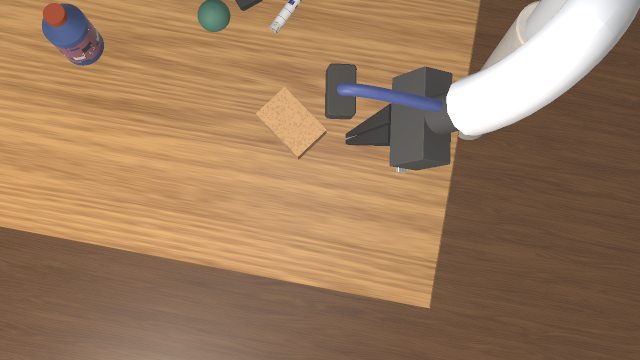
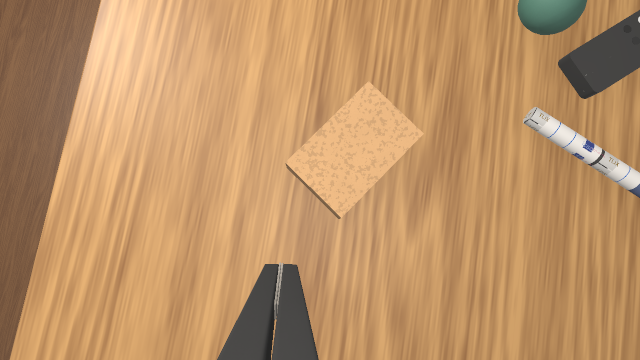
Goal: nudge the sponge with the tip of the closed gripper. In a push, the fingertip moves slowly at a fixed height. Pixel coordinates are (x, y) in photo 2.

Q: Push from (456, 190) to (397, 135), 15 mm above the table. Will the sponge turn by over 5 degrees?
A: Yes
